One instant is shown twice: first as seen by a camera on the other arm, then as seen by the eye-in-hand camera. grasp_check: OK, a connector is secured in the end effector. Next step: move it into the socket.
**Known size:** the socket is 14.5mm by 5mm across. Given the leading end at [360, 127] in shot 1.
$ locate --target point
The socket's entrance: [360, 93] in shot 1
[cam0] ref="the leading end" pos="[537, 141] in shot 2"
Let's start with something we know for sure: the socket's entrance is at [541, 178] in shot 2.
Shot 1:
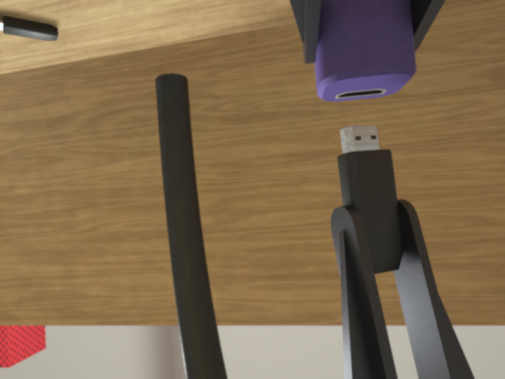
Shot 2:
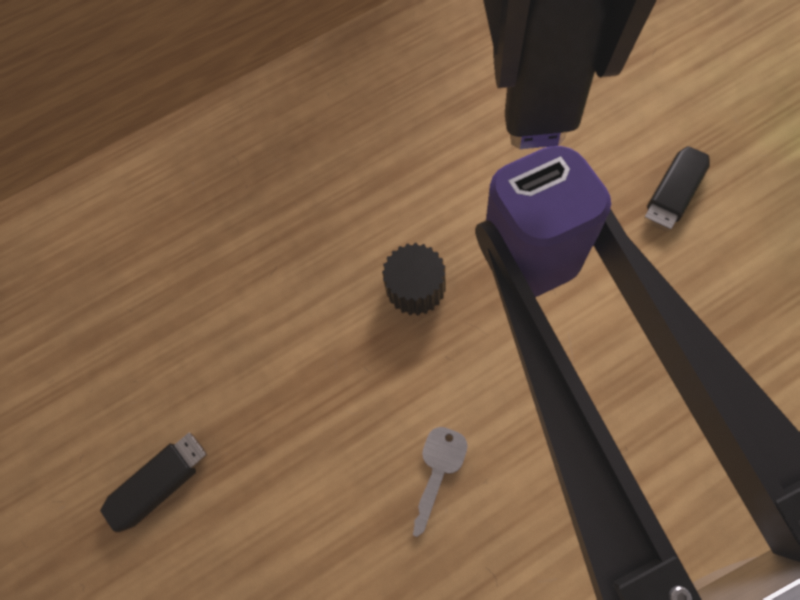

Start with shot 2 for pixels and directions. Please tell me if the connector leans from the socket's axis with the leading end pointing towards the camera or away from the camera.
away
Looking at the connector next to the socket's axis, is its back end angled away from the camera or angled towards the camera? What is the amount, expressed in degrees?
towards, 2 degrees
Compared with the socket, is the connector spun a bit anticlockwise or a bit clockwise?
clockwise
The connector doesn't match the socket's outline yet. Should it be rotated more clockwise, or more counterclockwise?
It should be rotated more counterclockwise.
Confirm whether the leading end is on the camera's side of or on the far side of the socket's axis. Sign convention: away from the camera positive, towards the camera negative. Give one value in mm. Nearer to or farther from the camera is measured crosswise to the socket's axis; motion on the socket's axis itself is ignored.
4
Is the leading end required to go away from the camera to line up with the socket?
no
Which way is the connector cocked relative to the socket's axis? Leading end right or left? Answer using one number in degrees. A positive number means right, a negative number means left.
1
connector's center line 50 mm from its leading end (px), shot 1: [378, 270]
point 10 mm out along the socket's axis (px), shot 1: [363, 122]
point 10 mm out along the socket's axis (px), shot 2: [546, 156]
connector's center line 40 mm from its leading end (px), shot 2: [560, 19]
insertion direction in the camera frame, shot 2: [0.08, 0.38, 0.92]
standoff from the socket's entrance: 11 mm
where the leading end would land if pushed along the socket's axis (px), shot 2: [532, 164]
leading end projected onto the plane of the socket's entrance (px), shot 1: [358, 97]
